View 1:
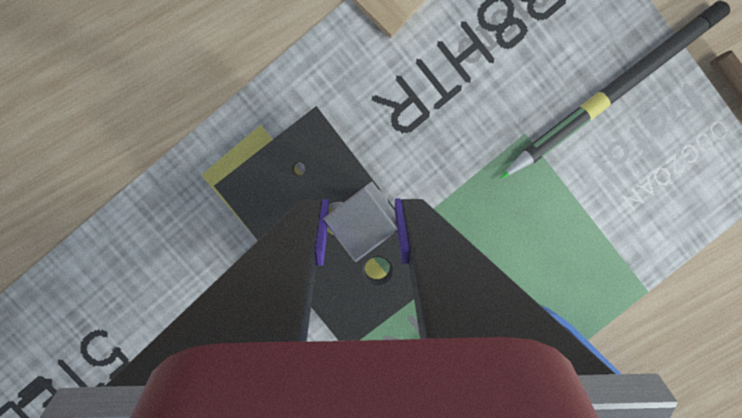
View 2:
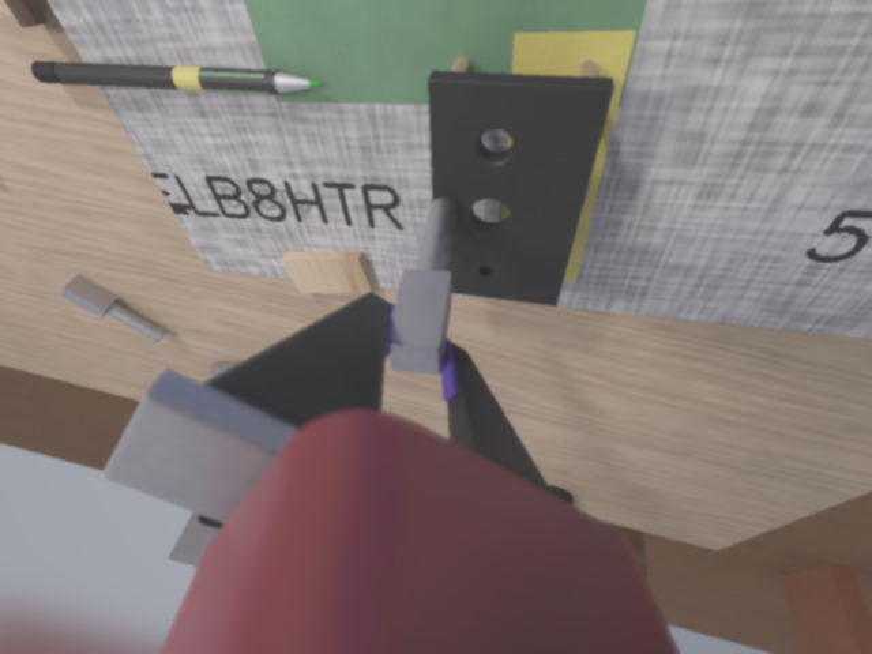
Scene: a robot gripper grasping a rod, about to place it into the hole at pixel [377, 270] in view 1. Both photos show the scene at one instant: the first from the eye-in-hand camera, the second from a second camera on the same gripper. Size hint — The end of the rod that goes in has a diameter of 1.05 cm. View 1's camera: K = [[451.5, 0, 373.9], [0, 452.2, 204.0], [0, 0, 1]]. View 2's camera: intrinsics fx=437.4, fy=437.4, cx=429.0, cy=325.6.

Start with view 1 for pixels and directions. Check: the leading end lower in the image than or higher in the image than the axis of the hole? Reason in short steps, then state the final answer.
Leading end at (375, 201), hole at (377, 270)
Gap along the axis ≈ 1.6 mm
Pushed straight in, it lands at (375, 201)
Its miss has a component of 69.3 px toward the top of the picture
Scale that way ≈ 2.37 px/mm
Offset = 69.3 / 2.37 = 29.2 mm
=> Higher
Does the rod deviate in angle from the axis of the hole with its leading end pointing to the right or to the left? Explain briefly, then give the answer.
Leading end at (375, 201)
50 mm back along its center line: (365, 216)
If it were straight, that would be at (380, 215)
The difference has a component of 14.9 px to the left
At about 3.31 px/mm, that's 14.9 / 3.31 = 4.5 mm
Its tail end leans asin(4.5 / 50) = 5° that way, so its leading end points to the right
=> Right
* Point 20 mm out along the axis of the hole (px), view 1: (379, 283)
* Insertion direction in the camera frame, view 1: [-0.03, -0.09, 1.00]
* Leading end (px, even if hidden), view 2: (443, 208)
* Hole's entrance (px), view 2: (495, 147)
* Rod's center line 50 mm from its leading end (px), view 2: (423, 311)
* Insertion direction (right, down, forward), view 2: [0.22, -0.74, 0.63]
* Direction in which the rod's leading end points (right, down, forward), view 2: [0.14, -0.78, 0.61]
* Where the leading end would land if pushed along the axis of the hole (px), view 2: (444, 206)
